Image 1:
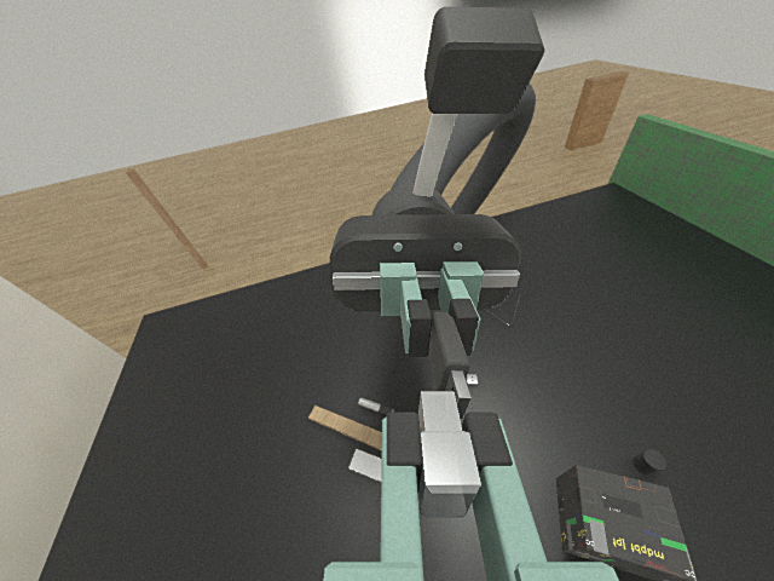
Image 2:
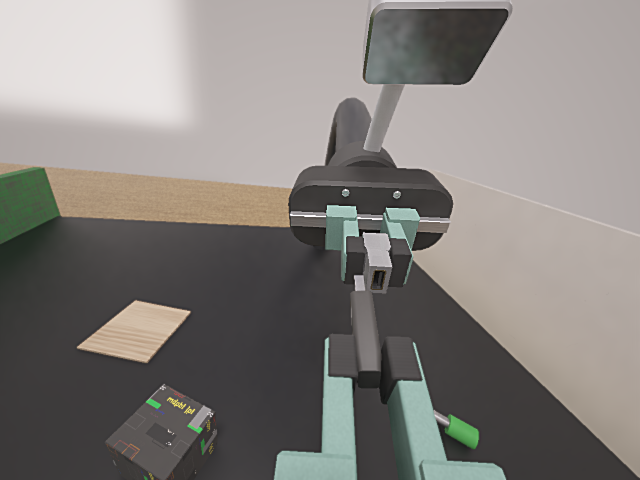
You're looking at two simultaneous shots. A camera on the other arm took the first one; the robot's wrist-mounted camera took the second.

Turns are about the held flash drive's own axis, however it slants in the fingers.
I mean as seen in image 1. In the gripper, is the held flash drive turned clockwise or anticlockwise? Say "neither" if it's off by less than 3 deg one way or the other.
Clockwise
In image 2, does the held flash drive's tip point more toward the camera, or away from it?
Away
